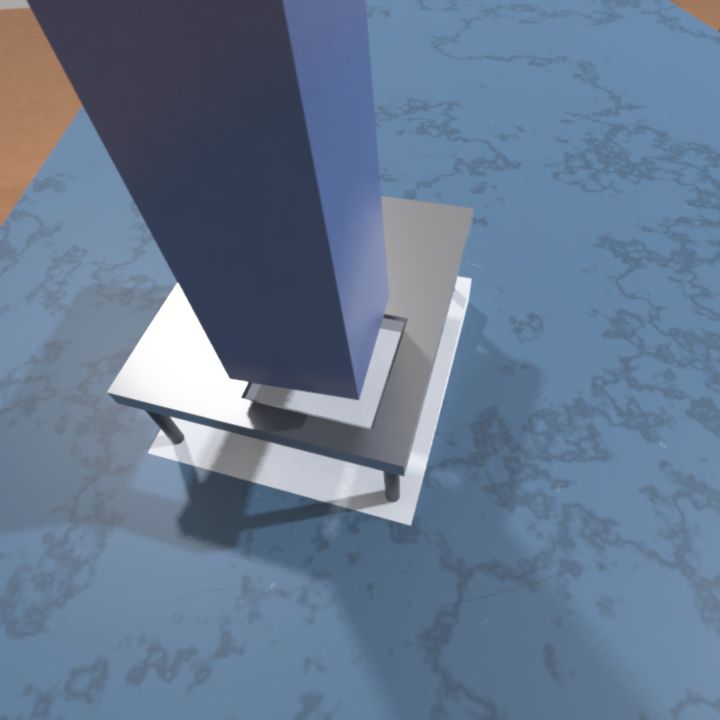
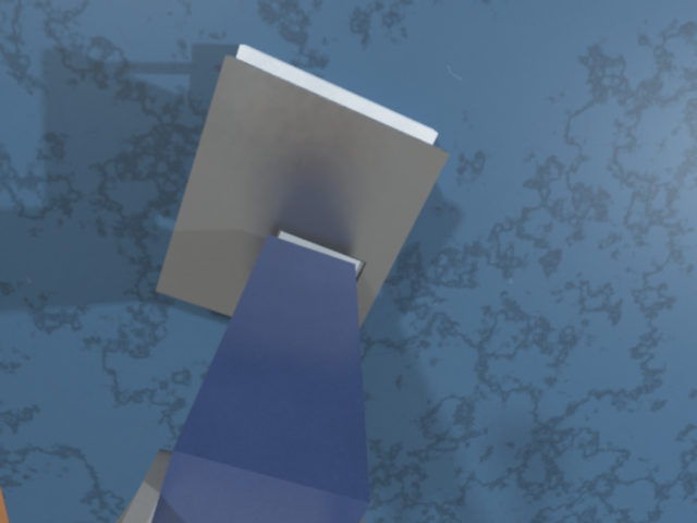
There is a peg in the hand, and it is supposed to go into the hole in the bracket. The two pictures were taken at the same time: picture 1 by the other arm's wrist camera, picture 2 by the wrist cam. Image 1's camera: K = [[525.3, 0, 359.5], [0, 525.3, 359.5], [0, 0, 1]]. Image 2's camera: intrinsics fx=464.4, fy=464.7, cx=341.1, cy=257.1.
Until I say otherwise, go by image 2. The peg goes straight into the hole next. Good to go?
No. Turn the peg 2.9 degrees clockwise, as seen from its tail end. Move the peg 4 mm right and 2 mm away from the camera. Then guide it straight in.
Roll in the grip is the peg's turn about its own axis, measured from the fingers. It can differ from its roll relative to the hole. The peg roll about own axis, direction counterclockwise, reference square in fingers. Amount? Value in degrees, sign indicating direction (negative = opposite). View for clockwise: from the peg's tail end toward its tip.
0.0
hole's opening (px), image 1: (327, 356)
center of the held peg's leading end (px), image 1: (312, 336)
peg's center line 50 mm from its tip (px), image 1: (273, 195)
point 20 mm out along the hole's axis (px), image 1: (318, 315)
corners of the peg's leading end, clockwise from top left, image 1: (274, 283), (389, 296), (359, 400), (229, 379)
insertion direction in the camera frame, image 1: [0.07, 0.56, 0.82]
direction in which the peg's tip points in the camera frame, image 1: [0.10, 0.59, 0.80]
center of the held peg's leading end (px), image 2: (298, 288)
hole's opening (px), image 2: (306, 284)
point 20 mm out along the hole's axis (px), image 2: (304, 307)
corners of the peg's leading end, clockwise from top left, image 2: (268, 234), (355, 263), (325, 337), (243, 311)
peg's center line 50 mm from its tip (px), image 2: (284, 354)
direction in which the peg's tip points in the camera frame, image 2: [0.00, -0.38, 0.92]
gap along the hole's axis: 8 mm
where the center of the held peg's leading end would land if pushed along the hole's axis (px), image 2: (299, 279)
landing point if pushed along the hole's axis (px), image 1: (316, 351)
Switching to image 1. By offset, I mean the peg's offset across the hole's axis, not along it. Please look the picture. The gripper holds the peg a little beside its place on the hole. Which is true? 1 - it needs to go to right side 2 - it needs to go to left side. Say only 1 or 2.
1
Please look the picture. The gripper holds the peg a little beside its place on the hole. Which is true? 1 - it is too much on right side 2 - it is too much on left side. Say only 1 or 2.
2
